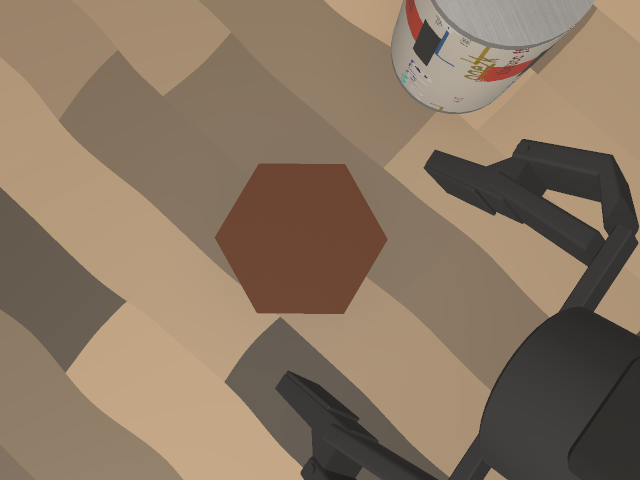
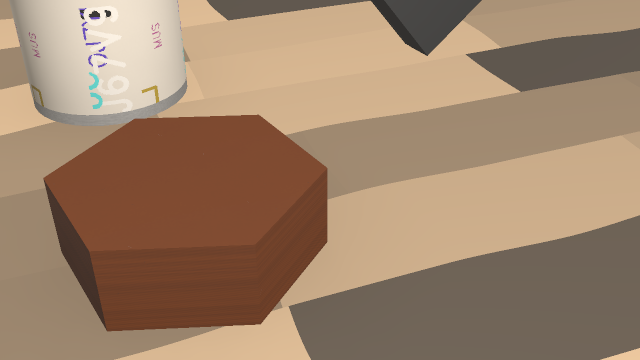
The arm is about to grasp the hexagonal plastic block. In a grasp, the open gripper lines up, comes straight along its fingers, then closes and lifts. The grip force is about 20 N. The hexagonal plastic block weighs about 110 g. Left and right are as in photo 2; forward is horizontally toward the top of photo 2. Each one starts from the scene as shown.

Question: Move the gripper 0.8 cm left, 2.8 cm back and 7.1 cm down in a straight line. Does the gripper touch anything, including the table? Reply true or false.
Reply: true

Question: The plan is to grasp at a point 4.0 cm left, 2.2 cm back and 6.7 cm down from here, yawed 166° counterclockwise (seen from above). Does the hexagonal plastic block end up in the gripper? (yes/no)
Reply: yes
